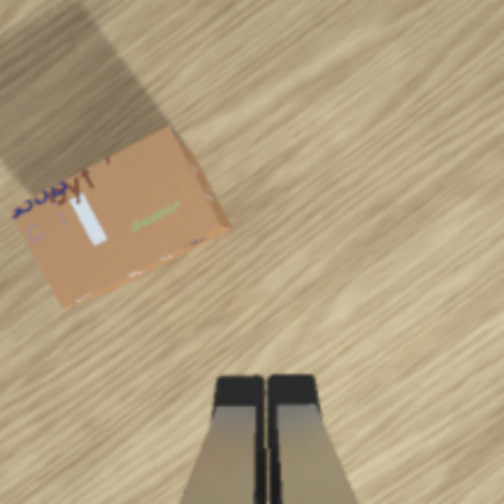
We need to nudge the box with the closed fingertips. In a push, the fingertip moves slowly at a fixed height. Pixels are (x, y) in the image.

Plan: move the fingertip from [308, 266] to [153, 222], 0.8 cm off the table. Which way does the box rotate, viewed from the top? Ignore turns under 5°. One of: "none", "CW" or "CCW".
CCW
